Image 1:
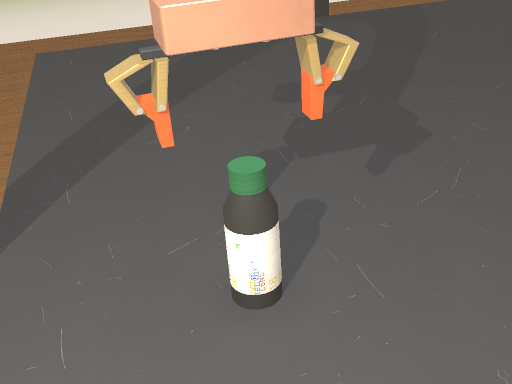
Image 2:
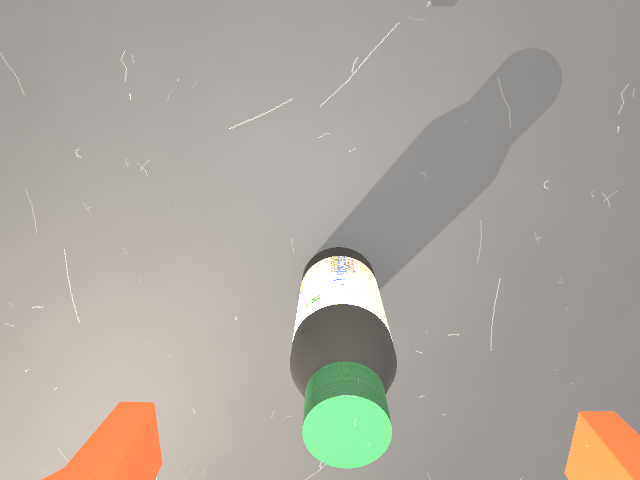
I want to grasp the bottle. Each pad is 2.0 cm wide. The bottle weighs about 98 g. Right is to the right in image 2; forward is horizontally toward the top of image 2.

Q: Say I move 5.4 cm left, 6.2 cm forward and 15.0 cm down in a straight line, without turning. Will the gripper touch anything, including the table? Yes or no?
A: Yes
